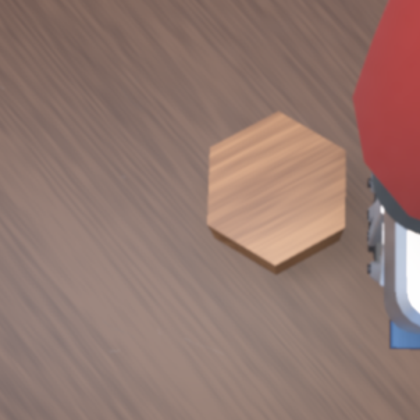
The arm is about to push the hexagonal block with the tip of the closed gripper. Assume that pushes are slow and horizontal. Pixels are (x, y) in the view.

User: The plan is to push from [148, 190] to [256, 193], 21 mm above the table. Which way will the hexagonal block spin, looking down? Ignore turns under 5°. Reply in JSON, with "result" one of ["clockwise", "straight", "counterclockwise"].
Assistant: {"result": "straight"}
